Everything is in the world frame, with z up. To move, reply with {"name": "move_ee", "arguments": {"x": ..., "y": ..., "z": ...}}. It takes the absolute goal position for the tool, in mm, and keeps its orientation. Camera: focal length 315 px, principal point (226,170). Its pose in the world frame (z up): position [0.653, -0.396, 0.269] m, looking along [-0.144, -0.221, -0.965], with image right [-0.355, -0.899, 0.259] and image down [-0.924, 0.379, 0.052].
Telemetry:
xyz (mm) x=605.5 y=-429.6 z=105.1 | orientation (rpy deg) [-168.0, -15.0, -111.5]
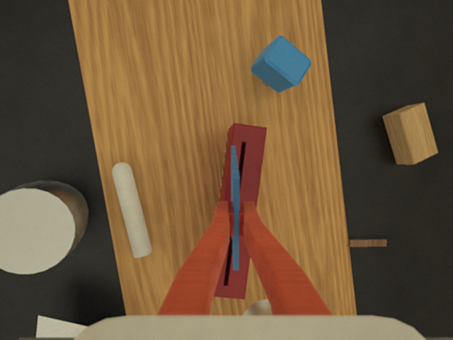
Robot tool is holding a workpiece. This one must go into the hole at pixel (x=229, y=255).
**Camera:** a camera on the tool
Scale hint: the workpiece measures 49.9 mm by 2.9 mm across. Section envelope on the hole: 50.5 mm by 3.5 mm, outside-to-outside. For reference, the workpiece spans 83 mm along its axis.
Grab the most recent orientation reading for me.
[-168.0, -15.0, -111.5]

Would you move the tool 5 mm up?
{"name": "move_ee", "arguments": {"x": 605.5, "y": -429.6, "z": 110.1}}
